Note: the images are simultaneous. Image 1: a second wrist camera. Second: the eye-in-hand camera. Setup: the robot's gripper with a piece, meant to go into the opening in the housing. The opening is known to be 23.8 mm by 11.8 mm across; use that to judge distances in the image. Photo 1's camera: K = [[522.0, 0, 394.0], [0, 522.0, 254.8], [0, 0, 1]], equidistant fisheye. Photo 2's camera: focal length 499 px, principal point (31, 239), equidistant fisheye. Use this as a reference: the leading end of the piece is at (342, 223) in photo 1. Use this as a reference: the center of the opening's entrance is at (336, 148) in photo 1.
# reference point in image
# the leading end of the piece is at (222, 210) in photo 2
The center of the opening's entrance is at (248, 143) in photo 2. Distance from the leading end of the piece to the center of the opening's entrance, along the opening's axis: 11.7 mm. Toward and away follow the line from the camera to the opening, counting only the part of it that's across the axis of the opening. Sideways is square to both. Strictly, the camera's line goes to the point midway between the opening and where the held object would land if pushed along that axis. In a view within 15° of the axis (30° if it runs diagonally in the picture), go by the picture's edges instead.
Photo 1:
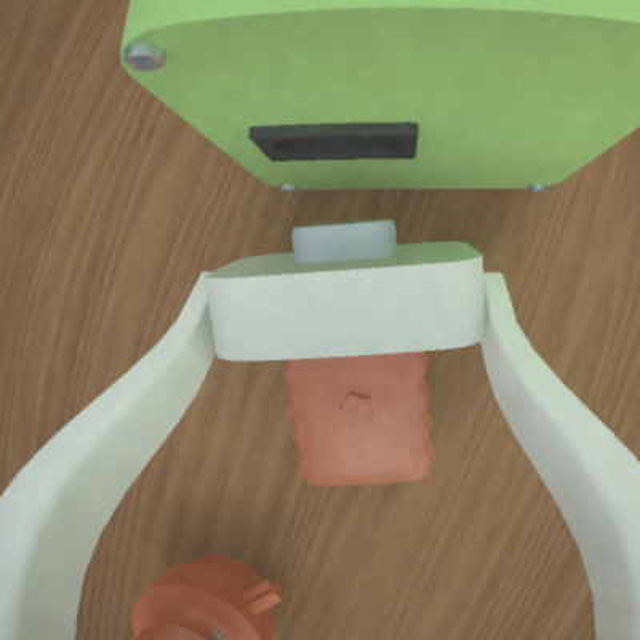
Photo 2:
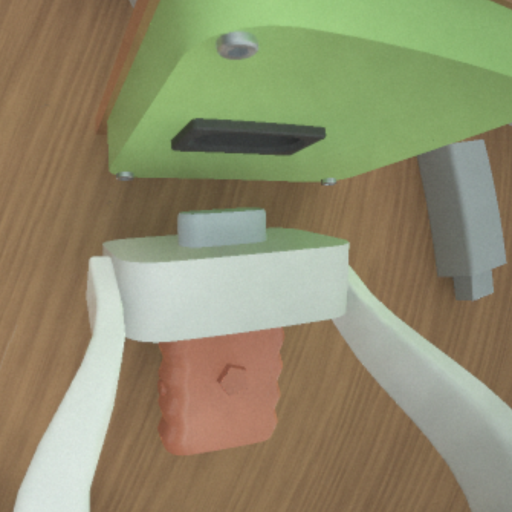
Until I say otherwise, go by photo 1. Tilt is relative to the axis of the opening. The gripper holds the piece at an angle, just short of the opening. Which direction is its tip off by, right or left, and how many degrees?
Left, 5 degrees
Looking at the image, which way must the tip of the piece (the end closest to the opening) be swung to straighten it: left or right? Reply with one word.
right
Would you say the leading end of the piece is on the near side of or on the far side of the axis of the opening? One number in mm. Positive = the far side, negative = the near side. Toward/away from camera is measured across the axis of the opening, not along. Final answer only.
15.8
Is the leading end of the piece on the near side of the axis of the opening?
No
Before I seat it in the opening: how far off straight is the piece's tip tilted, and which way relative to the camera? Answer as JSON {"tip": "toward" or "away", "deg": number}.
{"tip": "toward", "deg": 11}
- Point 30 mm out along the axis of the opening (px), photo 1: (335, 314)
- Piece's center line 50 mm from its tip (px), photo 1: (363, 441)
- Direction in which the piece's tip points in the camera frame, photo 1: [-0.07, -0.99, -0.12]
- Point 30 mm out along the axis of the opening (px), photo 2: (254, 292)
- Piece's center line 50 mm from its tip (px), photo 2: (219, 410)
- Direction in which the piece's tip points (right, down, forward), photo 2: [-0.07, -0.99, -0.12]
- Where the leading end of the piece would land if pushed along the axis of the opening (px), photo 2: (219, 160)
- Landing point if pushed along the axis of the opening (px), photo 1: (343, 168)
